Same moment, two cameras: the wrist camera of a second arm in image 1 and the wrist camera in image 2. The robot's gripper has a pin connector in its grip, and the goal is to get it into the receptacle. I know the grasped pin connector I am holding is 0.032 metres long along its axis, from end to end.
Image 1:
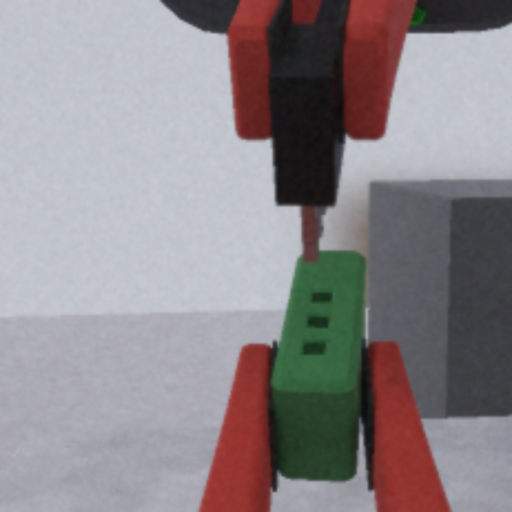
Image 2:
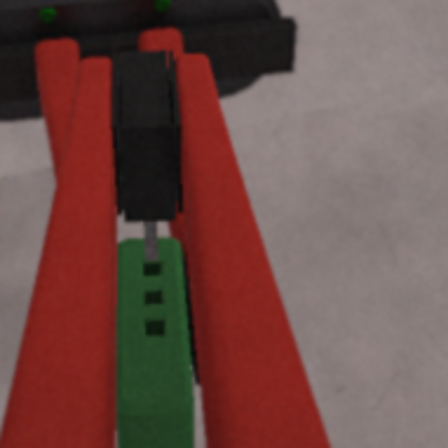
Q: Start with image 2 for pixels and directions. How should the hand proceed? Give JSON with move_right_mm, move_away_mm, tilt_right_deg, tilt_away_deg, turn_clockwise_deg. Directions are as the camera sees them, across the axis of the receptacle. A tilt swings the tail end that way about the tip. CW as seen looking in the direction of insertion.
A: {"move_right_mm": 0.0, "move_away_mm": 0.0, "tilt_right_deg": 0, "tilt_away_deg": 0, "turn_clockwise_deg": 0}
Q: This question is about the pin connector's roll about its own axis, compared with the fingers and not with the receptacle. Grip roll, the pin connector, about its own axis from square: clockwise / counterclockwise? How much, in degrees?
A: 0°
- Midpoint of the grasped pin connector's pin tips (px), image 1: (315, 234)
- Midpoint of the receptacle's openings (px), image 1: (318, 320)
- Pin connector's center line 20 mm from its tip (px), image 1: (311, 121)
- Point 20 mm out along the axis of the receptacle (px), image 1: (315, 221)
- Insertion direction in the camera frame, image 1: [0.04, 0.83, 0.56]
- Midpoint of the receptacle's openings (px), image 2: (153, 295)
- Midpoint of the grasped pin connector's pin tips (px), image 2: (150, 226)
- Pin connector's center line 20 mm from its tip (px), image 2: (146, 140)
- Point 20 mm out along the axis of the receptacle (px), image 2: (149, 216)
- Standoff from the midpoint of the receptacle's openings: 18 mm
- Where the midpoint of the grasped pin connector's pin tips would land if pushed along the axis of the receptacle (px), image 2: (153, 295)
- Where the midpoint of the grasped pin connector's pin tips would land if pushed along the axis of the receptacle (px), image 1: (318, 320)
